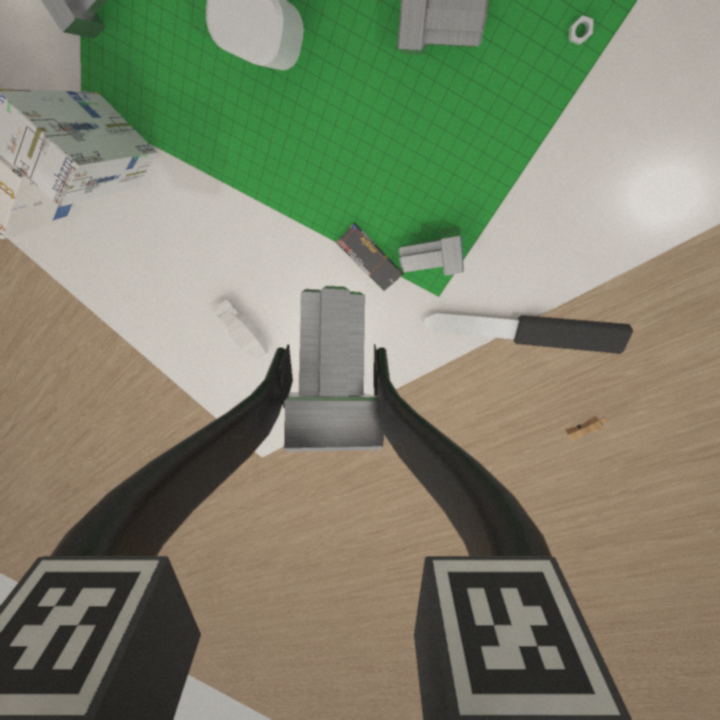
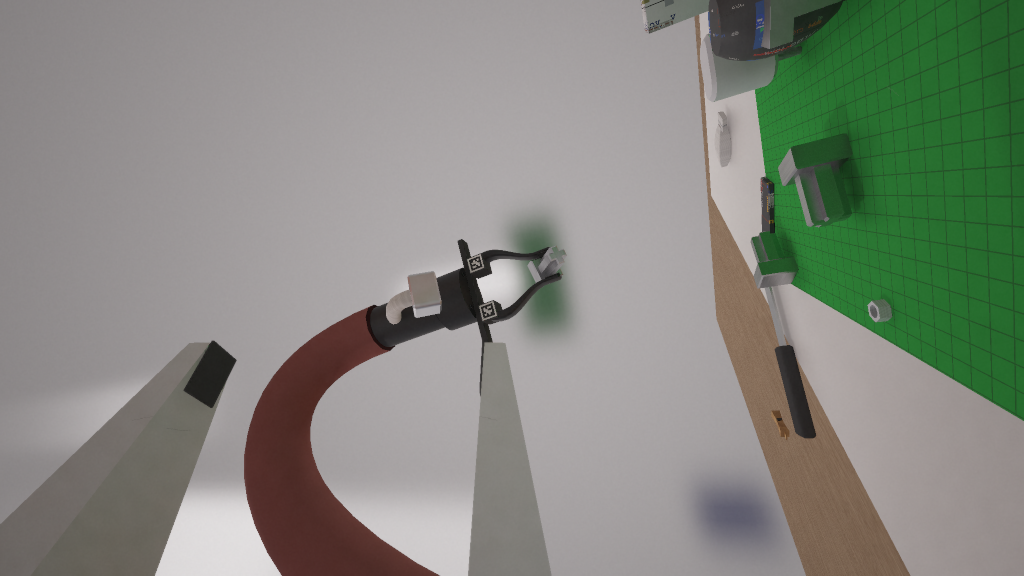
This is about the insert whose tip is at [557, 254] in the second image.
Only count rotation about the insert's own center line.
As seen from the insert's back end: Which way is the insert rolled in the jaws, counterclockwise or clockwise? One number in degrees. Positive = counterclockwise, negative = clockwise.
-10.5
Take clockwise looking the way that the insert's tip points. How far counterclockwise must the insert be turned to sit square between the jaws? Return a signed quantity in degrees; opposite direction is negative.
10.5
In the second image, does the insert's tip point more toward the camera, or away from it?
toward
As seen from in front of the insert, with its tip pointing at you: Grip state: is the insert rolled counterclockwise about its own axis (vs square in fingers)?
yes
